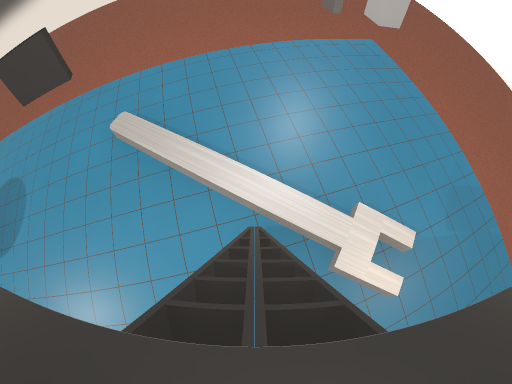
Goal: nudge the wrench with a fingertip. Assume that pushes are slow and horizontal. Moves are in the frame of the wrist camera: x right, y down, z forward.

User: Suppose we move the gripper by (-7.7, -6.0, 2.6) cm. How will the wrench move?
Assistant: It slides along with almost no turn.
